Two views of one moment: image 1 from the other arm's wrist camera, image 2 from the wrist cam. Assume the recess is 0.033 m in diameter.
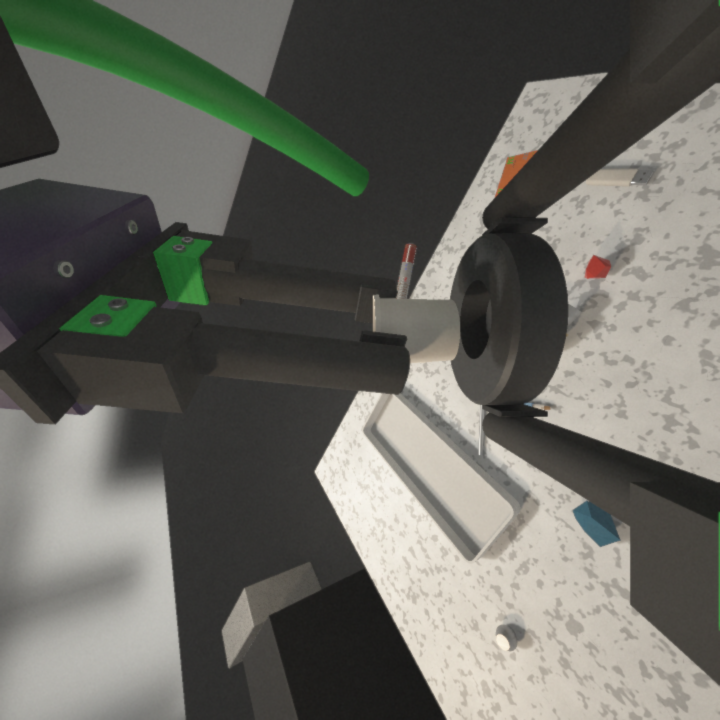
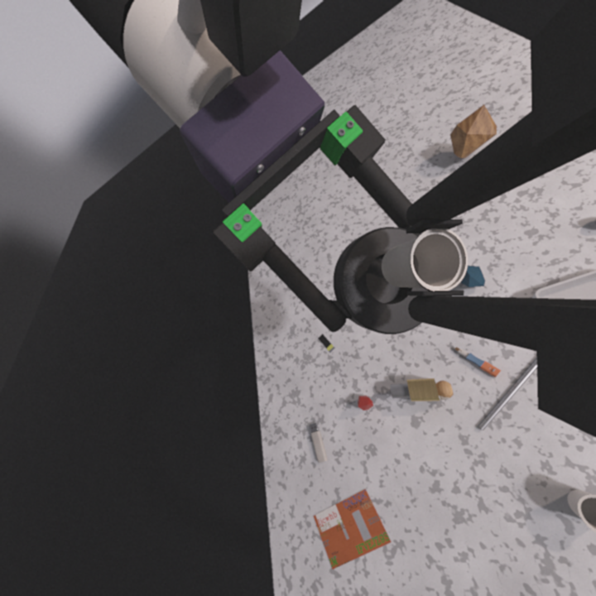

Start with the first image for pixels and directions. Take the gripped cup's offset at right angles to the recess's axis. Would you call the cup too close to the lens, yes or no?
Yes
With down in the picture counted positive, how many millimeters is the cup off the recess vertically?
4 mm
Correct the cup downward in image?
No
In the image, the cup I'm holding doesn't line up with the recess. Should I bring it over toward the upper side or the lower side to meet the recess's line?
upper
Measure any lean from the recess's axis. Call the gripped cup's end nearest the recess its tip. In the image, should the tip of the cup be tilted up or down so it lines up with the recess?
down
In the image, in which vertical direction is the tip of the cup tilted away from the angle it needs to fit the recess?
Up
